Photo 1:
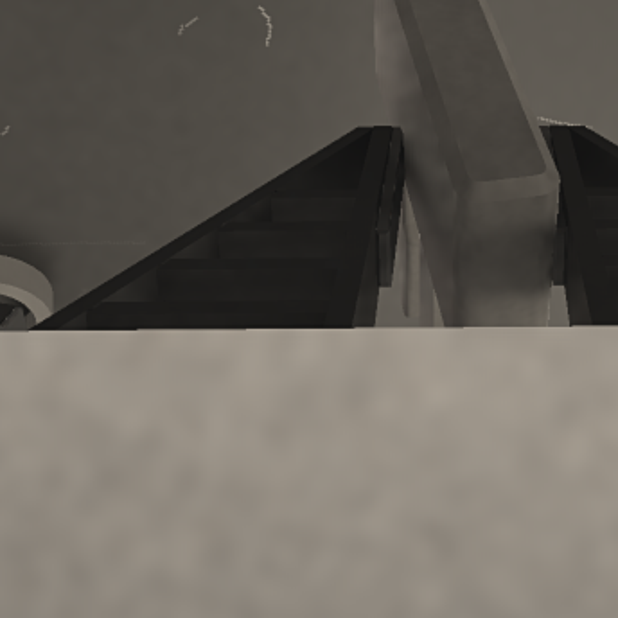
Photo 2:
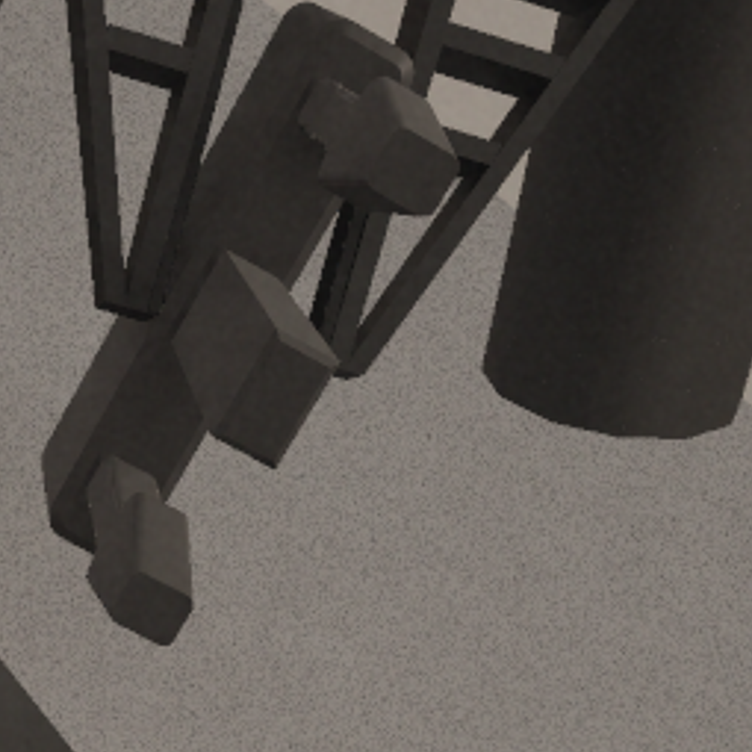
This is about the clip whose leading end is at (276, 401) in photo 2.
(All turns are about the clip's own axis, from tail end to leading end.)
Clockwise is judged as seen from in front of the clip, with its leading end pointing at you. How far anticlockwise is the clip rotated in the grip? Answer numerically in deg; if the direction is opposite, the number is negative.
-12
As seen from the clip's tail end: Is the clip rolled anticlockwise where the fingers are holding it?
Yes
